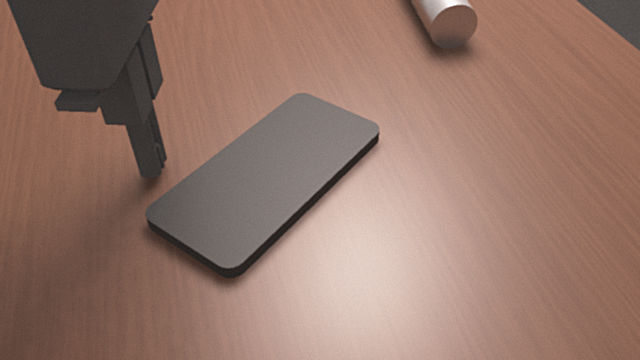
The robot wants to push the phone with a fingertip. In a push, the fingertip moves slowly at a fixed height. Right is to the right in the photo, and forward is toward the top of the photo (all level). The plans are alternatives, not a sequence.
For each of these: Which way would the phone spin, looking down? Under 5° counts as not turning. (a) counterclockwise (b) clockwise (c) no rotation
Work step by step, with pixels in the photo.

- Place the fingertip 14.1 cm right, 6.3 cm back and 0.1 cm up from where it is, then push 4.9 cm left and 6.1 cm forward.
Center of mass: (271, 172)
Path: (372, 236) to (292, 166)
Looking along the push, its line passes 1.3 cm right of the center of mass.
Pushing on the right turns it counterclockwise.
Answer: a

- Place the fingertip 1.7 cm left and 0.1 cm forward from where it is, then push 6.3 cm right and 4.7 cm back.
Center of mass: (271, 172)
Path: (129, 165) to (214, 216)
Looking along the push, its line passes 5.1 cm right of the center of mass.
Pushing on the right turns it counterclockwise.
Answer: a

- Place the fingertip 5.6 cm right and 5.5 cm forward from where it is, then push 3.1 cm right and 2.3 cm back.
Center of mass: (271, 172)
Path: (245, 114) to (286, 134)
Looking along the push, its line passes 3.6 cm left of the center of mass.
Pushing on the left turns it clockwise.
Answer: b

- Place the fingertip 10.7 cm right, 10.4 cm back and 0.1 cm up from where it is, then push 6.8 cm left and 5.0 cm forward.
Center of mass: (271, 172)
Path: (313, 295) to (200, 226)
Looking along the push, its line passes 6.1 cm left of the center of mass.
Pushing on the left turns it clockwise.
Answer: b

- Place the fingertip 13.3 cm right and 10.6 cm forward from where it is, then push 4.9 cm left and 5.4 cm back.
Center of mass: (271, 172)
Path: (349, 74) to (284, 116)
Looking along the push, its line passes 3.5 cm right of the center of mass.
Pushing on the right turns it counterclockwise.
Answer: a

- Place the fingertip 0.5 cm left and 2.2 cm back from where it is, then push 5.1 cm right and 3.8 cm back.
Center of mass: (271, 172)
Path: (139, 190) to (211, 235)
Looking along the push, its line passes 6.2 cm right of the center of mass.
Pushing on the right turns it counterclockwise.
Answer: a
